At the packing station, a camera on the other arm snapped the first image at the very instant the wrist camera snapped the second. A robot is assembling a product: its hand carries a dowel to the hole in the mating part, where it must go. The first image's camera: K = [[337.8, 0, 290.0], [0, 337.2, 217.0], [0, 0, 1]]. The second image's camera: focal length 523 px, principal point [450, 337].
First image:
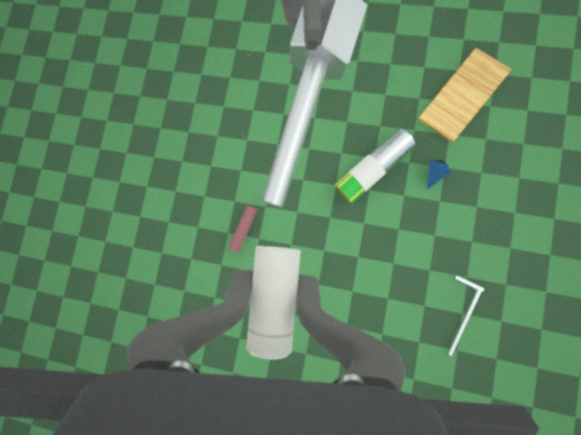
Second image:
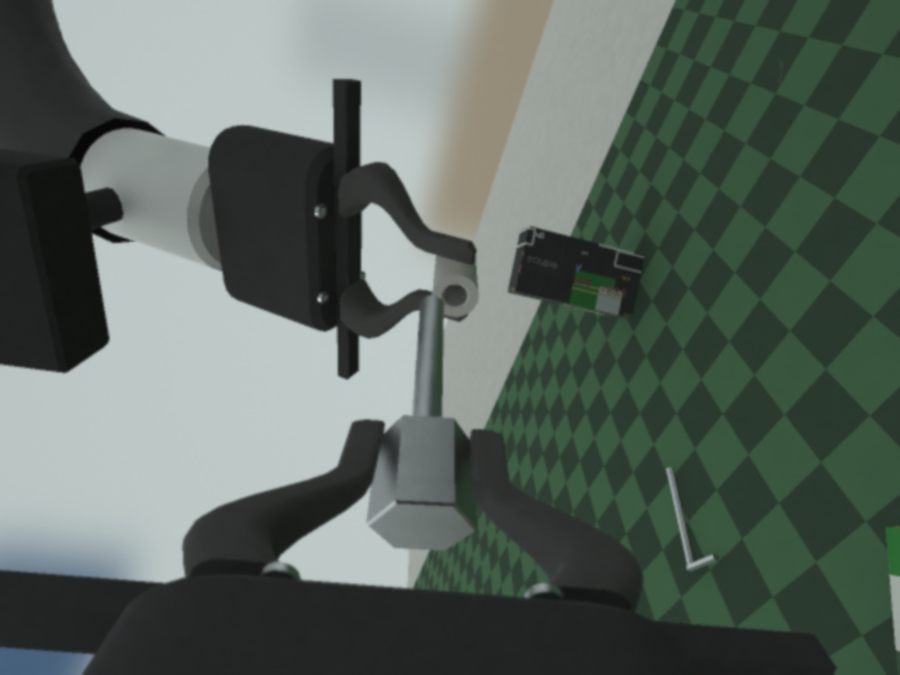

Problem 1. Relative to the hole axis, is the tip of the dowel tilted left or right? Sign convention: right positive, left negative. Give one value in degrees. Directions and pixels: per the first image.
-12.5

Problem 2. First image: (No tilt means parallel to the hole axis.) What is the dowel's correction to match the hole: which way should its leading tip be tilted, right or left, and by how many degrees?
Right, 12.5 degrees

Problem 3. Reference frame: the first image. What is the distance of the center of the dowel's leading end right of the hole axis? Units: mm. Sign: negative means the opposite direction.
-3.5

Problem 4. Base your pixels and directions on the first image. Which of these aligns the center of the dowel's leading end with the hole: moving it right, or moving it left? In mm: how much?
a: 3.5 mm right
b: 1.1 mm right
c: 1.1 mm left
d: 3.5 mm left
a

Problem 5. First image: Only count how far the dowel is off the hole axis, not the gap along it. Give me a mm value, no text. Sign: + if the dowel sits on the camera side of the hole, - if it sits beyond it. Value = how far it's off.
7.4

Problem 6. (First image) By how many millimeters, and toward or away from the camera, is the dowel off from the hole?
7.4 mm toward the camera.

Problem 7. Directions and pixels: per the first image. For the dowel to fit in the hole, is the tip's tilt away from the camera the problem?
No
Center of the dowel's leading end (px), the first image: [271, 204]
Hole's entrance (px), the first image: [278, 248]
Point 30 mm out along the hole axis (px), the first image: [285, 163]
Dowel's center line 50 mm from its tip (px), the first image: [316, 65]
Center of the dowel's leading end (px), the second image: [432, 305]
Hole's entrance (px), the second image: [455, 296]
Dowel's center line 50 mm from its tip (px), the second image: [426, 439]
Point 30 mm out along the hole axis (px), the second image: [454, 342]
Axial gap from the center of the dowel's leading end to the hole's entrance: 14.6 mm
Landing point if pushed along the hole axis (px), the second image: [433, 285]
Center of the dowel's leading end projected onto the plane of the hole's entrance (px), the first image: [267, 248]

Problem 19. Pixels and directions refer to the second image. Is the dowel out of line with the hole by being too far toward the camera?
Yes

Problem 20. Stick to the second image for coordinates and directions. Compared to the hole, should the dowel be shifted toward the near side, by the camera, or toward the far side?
Toward the far side, 3.7 mm.
